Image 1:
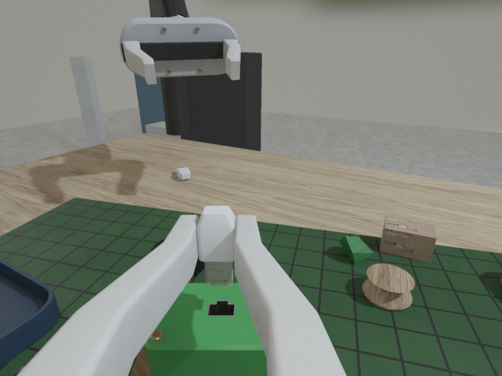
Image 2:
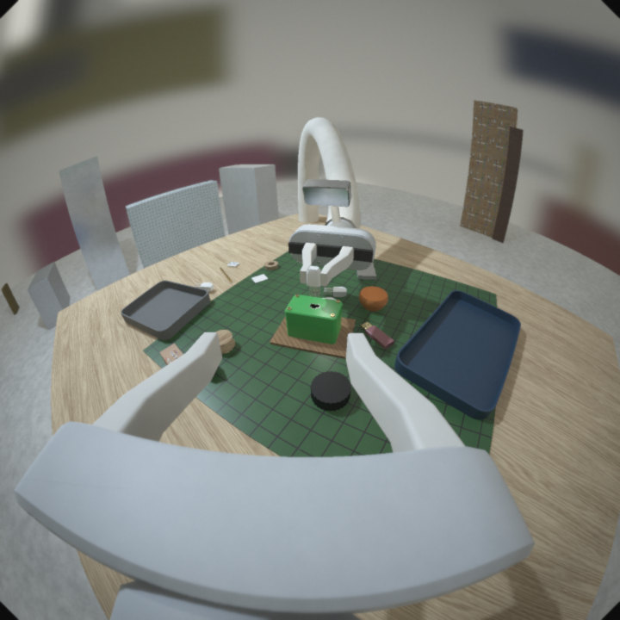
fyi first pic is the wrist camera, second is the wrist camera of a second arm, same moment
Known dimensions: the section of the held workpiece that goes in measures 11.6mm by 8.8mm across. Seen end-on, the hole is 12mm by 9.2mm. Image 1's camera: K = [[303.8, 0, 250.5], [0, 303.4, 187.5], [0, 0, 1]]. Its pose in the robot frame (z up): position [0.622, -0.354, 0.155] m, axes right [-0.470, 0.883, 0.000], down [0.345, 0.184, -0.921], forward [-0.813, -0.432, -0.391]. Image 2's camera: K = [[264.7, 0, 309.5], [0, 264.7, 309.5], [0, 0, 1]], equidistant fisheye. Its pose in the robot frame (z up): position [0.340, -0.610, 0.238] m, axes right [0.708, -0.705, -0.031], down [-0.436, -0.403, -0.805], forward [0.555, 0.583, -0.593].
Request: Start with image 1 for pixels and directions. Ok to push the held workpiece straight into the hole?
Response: Yes. It's lined up and straight, so push it straight in.
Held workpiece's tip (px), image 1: (219, 281)
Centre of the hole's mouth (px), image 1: (221, 309)
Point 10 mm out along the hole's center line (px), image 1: (220, 293)
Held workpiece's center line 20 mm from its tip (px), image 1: (218, 244)
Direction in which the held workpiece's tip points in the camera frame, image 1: [0.00, 0.92, 0.39]
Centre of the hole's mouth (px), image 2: (314, 305)
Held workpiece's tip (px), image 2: (314, 294)
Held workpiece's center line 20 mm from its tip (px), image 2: (314, 280)
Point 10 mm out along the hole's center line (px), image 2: (314, 299)
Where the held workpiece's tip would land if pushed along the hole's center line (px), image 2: (314, 305)
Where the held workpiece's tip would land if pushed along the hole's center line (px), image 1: (221, 309)
